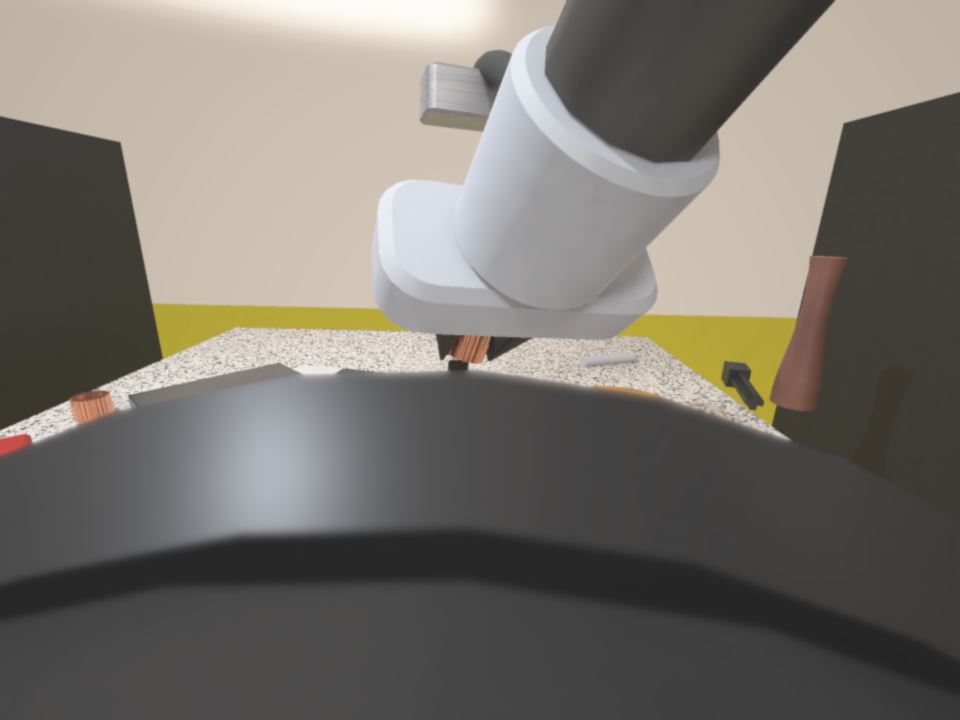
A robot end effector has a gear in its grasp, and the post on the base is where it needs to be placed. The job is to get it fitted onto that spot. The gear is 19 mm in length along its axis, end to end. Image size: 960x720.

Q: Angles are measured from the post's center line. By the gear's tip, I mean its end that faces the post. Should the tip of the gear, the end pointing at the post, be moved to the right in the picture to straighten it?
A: Yes

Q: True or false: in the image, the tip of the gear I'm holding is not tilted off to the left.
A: False

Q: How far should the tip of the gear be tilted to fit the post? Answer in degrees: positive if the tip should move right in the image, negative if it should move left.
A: +13.7°

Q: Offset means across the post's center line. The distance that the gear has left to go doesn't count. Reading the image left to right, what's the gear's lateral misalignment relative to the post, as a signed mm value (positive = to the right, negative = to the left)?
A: +1.2 mm
